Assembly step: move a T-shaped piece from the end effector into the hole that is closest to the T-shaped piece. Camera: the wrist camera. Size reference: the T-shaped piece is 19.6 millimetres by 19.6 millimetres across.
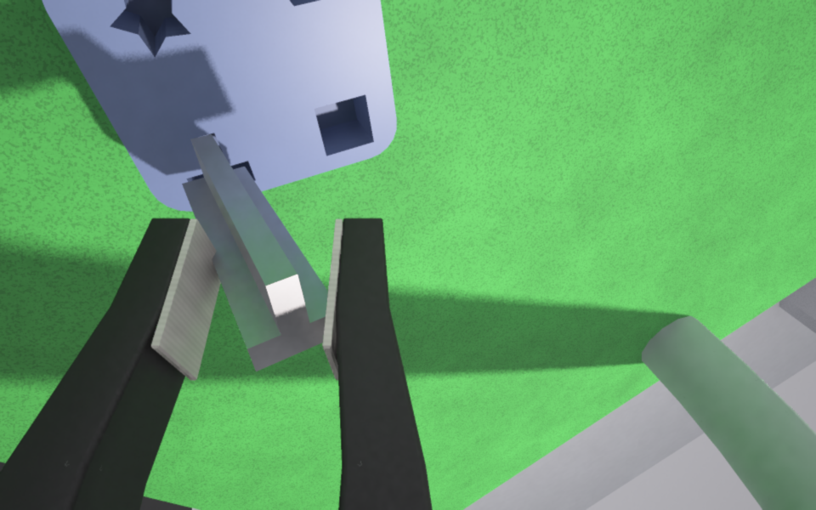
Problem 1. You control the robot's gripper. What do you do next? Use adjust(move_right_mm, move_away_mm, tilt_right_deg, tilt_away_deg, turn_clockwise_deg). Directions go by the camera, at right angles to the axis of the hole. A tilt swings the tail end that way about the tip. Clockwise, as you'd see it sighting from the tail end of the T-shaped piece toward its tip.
adjust(1.4, 5.4, -7, 5, -5)

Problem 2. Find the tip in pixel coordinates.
(211, 166)

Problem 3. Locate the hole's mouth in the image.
(215, 163)

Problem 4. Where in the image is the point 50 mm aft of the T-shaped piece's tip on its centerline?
(253, 245)

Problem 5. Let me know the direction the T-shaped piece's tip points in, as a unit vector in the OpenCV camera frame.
[-0.49, -0.51, 0.71]

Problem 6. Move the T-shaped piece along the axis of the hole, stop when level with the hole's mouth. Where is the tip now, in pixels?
(208, 149)

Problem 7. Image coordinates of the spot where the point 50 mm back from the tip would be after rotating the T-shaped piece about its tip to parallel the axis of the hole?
(227, 264)
